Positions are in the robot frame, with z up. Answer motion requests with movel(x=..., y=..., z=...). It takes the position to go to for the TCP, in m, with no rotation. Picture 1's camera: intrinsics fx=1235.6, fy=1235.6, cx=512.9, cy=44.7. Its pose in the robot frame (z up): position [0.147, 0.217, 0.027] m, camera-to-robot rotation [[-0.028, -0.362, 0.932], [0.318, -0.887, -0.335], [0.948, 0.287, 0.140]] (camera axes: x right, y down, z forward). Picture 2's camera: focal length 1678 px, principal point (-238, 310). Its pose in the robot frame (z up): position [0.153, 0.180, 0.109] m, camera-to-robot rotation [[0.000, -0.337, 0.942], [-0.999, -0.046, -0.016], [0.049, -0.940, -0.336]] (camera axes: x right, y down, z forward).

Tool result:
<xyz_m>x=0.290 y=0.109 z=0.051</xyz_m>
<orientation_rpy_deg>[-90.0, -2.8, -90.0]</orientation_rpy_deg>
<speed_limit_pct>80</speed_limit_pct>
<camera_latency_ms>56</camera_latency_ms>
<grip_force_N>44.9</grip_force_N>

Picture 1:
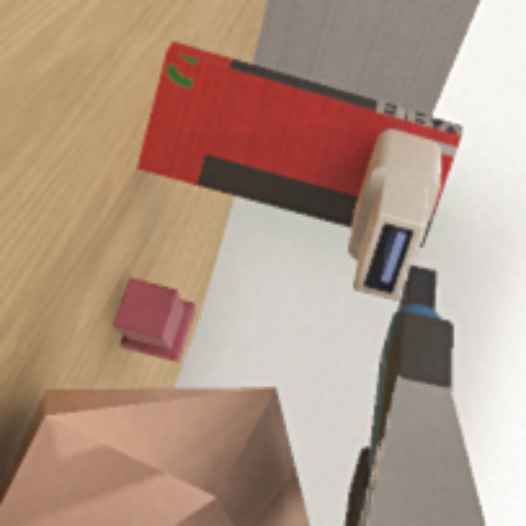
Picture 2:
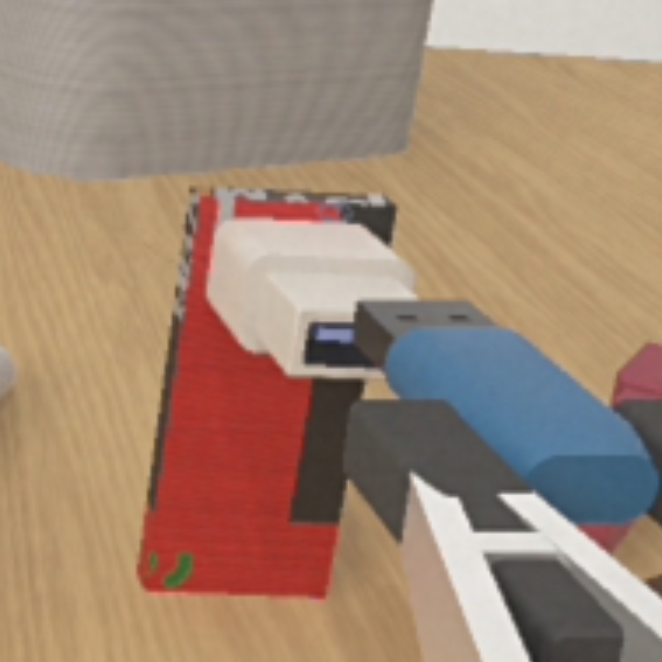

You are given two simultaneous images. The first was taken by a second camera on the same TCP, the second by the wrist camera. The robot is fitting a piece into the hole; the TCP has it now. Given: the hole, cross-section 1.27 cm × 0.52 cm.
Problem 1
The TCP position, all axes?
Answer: x=0.290 y=0.109 z=0.051
